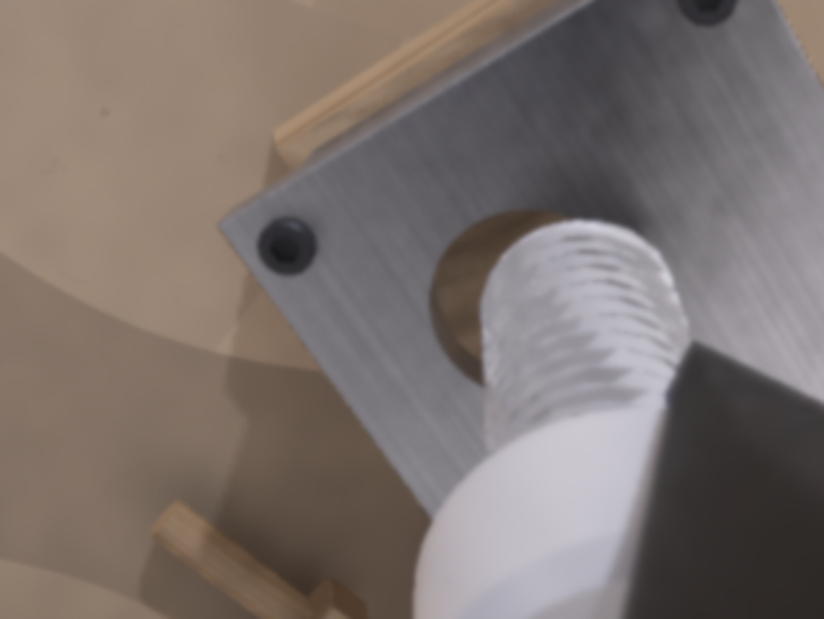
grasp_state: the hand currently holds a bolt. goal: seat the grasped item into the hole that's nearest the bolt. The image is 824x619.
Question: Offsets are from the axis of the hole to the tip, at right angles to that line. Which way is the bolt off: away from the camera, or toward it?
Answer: toward
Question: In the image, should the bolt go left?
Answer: Yes
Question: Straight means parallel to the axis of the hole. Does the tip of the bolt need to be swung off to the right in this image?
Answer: Yes.
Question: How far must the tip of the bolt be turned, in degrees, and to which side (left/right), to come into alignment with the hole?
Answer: 7.1 degrees, right
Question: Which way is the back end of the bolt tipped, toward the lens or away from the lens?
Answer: Away from the lens
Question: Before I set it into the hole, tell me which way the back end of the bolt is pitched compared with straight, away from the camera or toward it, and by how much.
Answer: Away from the camera by 5.7°
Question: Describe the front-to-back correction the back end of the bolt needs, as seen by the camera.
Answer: Leaning toward the camera
